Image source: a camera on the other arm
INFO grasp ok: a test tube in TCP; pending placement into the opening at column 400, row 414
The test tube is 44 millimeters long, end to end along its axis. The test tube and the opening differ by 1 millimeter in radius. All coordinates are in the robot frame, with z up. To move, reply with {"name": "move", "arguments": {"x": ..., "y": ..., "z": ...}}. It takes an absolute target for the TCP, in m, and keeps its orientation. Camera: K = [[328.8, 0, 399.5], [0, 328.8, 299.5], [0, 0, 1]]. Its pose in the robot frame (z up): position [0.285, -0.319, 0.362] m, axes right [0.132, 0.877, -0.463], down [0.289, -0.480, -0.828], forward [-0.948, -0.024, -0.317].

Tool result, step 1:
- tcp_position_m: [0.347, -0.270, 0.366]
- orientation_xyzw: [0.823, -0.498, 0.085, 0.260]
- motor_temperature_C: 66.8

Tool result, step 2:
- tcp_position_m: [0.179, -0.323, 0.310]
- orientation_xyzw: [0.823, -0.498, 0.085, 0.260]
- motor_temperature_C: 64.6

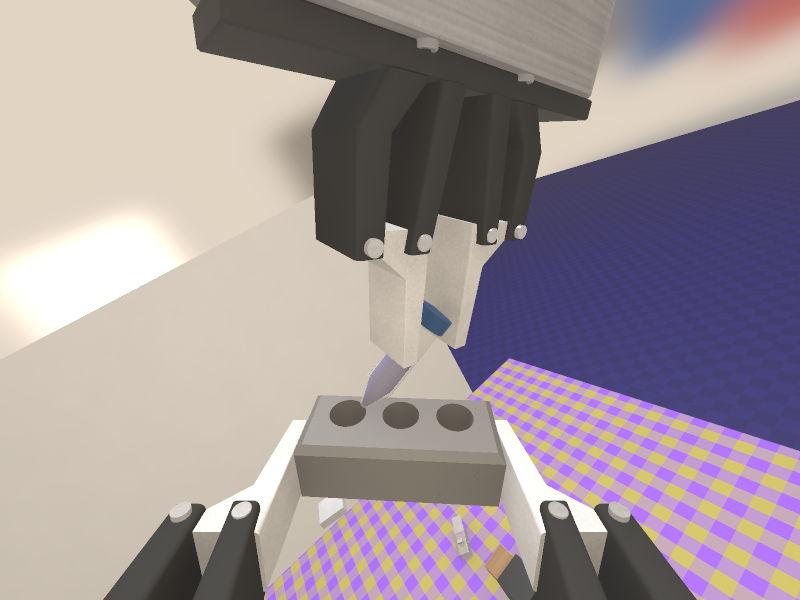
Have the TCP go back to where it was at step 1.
{"name": "move", "arguments": {"x": 0.347, "y": -0.270, "z": 0.366}}

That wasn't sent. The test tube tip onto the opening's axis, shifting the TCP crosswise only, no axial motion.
{"name": "move", "arguments": {"x": 0.184, "y": -0.312, "z": 0.304}}
